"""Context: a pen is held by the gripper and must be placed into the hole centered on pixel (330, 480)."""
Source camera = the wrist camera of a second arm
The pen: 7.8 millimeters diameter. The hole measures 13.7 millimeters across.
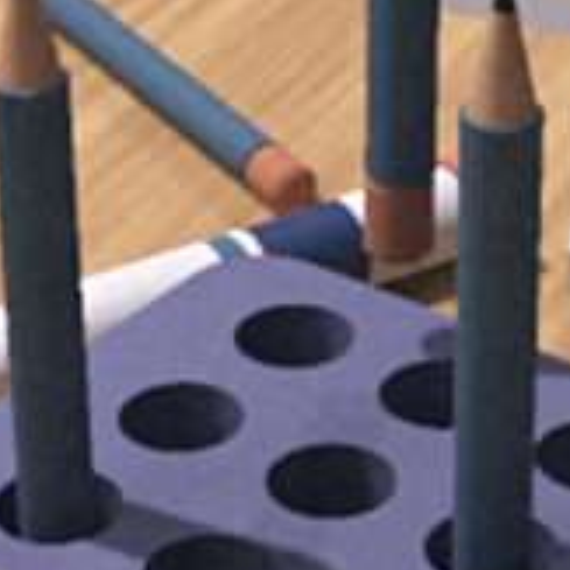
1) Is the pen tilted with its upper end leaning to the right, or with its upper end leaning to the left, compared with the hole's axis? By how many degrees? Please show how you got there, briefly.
Lower end at [398, 253]
20 mm back along its center line: [401, 84]
If it were straight, that would be at [399, 91]
The difference has a component of 2.7 px to the right
At about 9.38 px/mm, that's 2.7 / 9.38 = 0.3 mm
Its upper end leans asin(0.3 / 20) = 1° that way, so its lower end points to the left
Final answer: right, 1°

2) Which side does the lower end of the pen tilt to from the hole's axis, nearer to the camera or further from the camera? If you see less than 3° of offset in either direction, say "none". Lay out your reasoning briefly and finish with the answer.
If it were straight, the pen would be seen about 59° from end-on
It's seen about 64° from end-on
Its upper end leans 64 - 59 = 5° further from the camera, so its lower end points nearer to the camera
Final answer: nearer

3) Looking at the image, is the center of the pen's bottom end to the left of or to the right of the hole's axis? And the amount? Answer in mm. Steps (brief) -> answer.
Lower end at [398, 253], hole at [330, 480]
Gap along the axis ≈ 10.8 mm
Pushed straight in, it lands at [398, 336]
Its miss has a component of 68.2 px to the right
Scale that way ≈ 9.32 px/mm
Offset = 68.2 / 9.32 = 7.3 mm
Final answer: right, 7.3 mm

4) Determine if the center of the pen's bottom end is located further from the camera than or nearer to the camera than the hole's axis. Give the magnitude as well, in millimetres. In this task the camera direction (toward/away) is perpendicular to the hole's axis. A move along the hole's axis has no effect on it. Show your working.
Lower end at [398, 253], hole at [330, 480]
Gap along the axis ≈ 10.8 mm
Pushed straight in, it lands at [398, 336]
Its miss has a component of 144.0 px further from the camera
Scale that way ≈ 5.19 px/mm
Offset = 144.0 / 5.19 = 27.7 mm
Final answer: further, 27.7 mm

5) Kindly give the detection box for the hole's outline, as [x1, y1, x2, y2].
[264, 442, 397, 519]

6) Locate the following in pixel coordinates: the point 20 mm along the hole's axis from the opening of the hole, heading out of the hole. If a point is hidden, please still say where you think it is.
[329, 315]

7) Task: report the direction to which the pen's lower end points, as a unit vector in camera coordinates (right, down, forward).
[0.00, 0.92, 0.40]

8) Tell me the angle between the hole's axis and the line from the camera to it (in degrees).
55°
